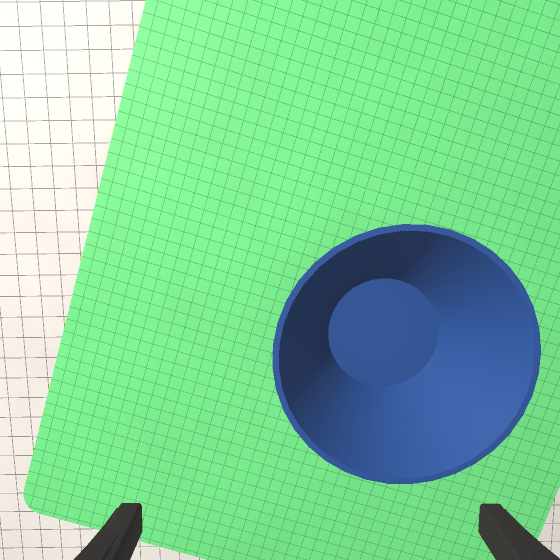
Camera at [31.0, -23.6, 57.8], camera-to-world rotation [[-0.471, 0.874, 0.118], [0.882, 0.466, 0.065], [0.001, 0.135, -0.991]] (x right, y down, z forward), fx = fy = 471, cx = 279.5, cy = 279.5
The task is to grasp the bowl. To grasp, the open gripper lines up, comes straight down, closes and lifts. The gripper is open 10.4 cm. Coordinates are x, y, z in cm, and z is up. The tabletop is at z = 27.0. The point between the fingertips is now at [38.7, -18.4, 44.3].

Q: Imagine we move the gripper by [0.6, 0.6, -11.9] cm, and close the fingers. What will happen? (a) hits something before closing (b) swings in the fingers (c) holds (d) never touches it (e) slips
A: b

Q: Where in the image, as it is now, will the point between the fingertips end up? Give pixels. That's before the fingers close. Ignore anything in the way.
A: [300, 396]

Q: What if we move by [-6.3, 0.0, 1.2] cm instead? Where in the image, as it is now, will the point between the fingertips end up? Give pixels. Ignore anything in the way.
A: [425, 355]

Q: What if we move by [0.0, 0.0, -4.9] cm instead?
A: [302, 442]

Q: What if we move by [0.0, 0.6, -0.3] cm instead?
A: [327, 519]

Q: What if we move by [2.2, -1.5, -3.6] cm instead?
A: [243, 488]
